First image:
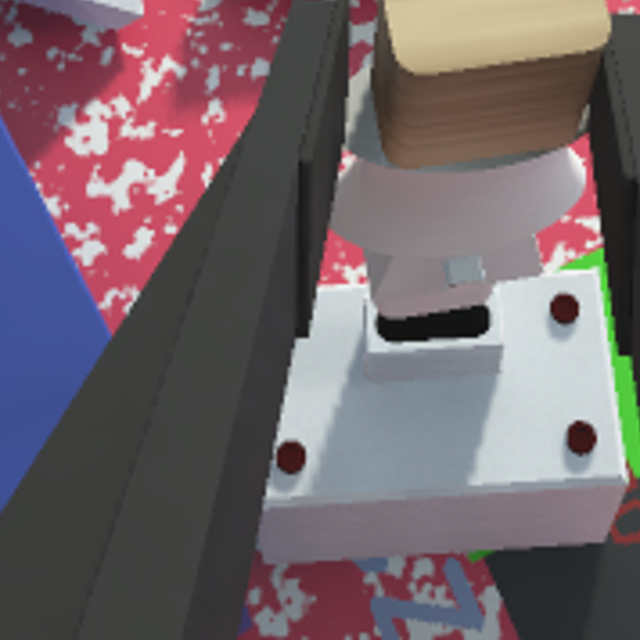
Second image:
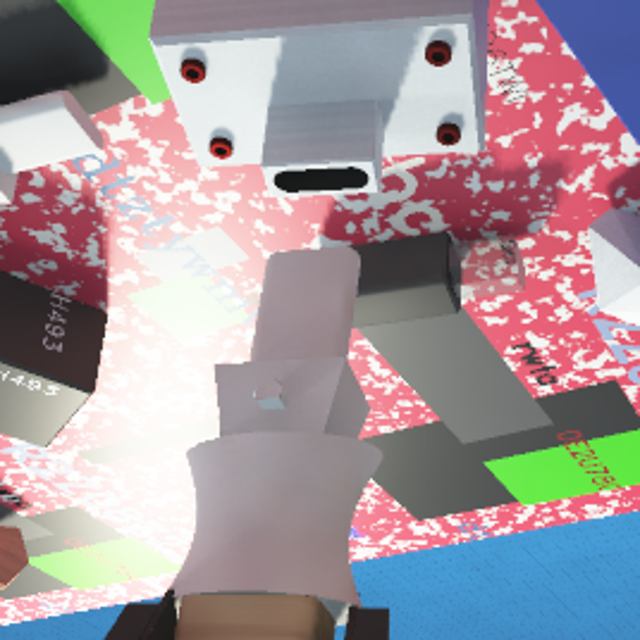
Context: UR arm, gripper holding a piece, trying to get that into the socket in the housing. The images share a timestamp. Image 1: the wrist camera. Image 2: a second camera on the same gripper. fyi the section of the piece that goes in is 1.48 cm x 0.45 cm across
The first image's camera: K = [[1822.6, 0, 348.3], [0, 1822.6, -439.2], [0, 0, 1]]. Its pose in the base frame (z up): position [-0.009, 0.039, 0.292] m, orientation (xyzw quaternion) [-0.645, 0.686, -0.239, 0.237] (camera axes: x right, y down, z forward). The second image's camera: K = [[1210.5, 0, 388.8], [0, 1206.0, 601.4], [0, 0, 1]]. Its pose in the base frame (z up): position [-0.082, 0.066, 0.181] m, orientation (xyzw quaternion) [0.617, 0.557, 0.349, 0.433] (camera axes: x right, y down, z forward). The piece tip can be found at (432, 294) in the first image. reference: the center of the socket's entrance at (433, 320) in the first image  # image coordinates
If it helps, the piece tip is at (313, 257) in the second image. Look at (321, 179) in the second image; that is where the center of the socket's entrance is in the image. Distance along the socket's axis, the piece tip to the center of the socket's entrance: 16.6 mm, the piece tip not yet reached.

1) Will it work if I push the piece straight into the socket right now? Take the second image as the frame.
No. Tilt the piece's rear end 3 degrees to the right, pivoting on its tip. Turn it 6 degrees clockwise, as seen from its rear end. Shift the piece 2.0 mm further from the camera. Then push it straight in.
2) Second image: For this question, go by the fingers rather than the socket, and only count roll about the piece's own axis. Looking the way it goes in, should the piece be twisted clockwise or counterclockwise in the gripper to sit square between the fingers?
It should be twisted clockwise in the gripper.
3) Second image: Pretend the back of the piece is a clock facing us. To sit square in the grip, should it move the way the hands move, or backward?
It should move the way the hands move, 13°.
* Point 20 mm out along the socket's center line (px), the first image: (436, 269)
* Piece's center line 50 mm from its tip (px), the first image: (467, 132)
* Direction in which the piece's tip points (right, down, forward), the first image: [-0.03, 0.64, 0.77]
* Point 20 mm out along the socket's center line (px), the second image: (311, 284)
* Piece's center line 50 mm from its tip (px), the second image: (267, 559)
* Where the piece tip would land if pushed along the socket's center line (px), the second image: (321, 171)
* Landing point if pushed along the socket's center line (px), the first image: (430, 336)
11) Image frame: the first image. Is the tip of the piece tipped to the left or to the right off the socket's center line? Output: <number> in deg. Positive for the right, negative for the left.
-3
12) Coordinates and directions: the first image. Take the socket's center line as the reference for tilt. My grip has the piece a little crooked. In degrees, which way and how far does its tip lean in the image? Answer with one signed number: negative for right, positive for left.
3°
